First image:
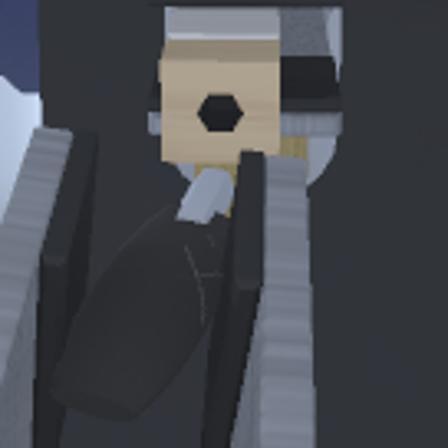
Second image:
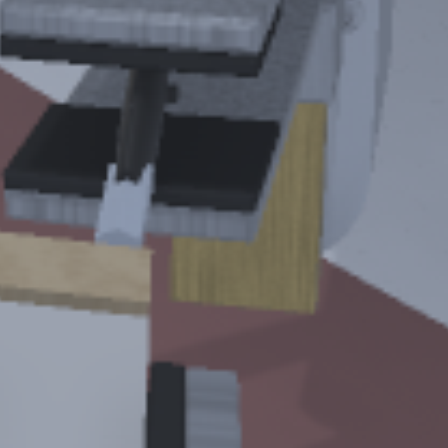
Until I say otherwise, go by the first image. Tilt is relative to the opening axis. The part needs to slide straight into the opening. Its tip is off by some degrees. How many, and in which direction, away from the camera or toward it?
5 degrees, toward the camera.
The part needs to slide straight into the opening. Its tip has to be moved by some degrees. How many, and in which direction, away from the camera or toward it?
5 degrees, away from the camera.
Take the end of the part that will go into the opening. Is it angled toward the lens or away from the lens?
Toward the lens
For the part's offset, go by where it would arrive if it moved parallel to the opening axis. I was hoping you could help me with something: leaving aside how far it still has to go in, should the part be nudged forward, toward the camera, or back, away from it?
forward
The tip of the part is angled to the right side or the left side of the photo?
It is angled to the right side.
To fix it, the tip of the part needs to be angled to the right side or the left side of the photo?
It needs to be angled to the left side.
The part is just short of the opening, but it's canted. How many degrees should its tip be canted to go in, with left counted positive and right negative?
+11°
